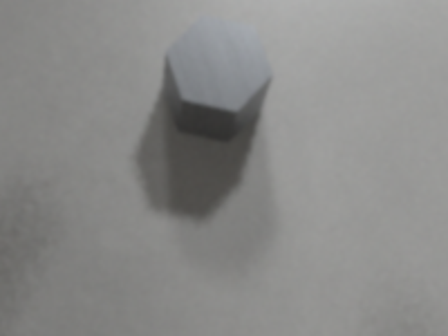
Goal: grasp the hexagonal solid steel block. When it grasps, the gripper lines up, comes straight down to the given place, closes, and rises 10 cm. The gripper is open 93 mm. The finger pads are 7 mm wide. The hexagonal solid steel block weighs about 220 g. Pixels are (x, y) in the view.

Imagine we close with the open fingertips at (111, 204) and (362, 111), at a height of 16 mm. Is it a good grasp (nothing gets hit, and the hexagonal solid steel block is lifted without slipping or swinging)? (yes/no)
no
